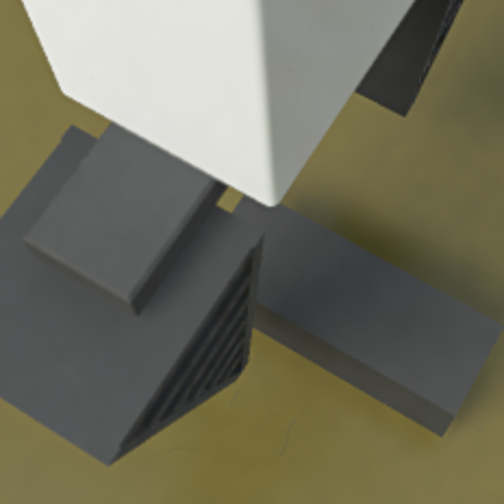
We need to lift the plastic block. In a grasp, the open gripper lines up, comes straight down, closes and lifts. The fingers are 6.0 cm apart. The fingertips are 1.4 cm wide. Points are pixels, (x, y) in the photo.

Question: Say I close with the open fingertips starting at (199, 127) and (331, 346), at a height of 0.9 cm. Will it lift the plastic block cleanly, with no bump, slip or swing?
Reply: No.
